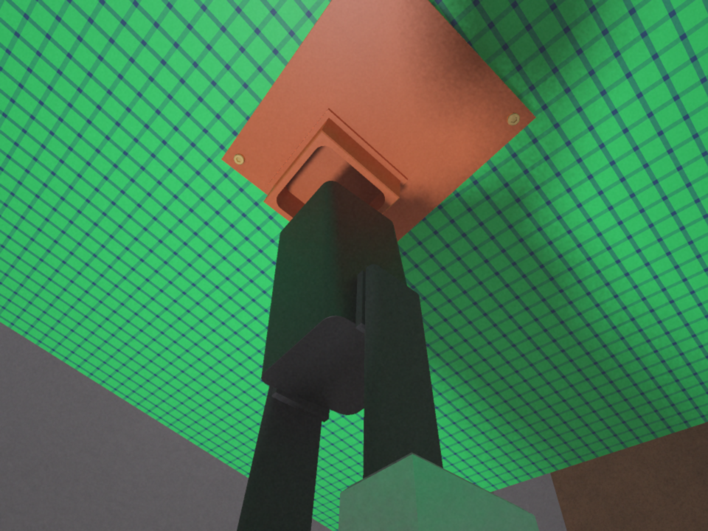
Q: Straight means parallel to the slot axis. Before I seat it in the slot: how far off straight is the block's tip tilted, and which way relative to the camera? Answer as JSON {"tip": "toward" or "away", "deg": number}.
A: {"tip": "toward", "deg": 3.5}
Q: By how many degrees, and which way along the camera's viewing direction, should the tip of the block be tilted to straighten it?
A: 3.5° away from the camera
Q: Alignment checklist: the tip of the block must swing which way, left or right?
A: right
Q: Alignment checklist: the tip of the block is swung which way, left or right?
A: left
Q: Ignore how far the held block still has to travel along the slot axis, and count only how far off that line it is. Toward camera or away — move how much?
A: 2.8 mm toward the camera.
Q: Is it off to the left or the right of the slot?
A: right
